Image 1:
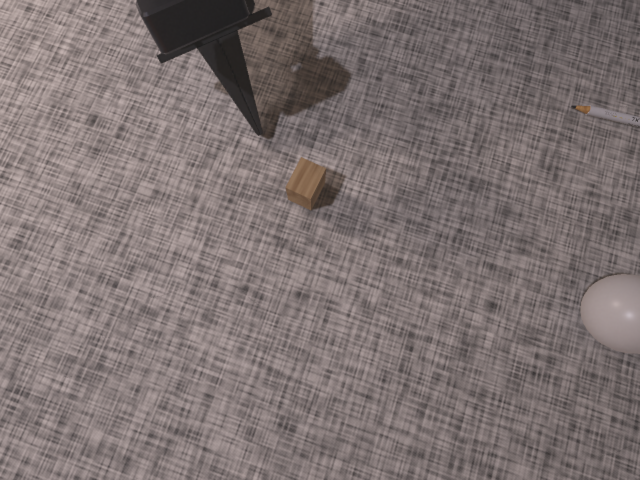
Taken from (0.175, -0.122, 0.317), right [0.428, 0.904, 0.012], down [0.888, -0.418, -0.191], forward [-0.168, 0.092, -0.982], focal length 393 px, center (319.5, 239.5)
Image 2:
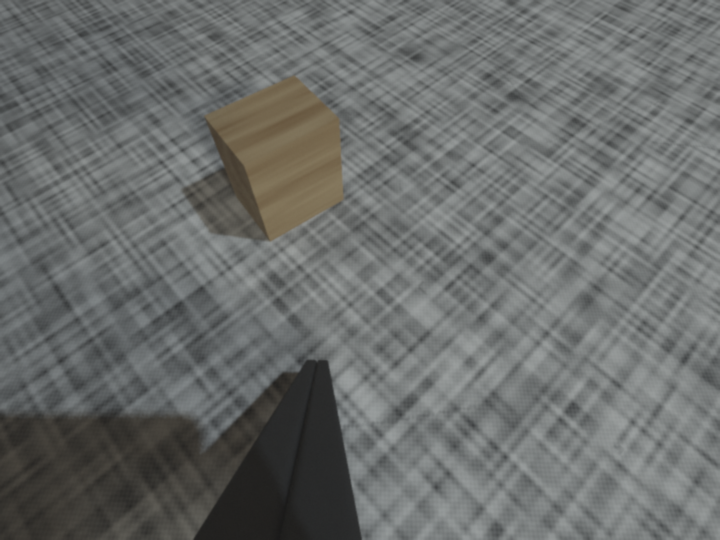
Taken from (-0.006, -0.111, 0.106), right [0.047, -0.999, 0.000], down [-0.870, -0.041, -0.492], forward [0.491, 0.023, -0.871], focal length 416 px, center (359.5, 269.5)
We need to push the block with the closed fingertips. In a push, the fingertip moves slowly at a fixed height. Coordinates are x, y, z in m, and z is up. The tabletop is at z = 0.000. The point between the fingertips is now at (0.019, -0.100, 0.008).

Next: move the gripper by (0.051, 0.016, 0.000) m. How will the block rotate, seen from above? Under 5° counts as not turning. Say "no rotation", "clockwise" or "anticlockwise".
clockwise
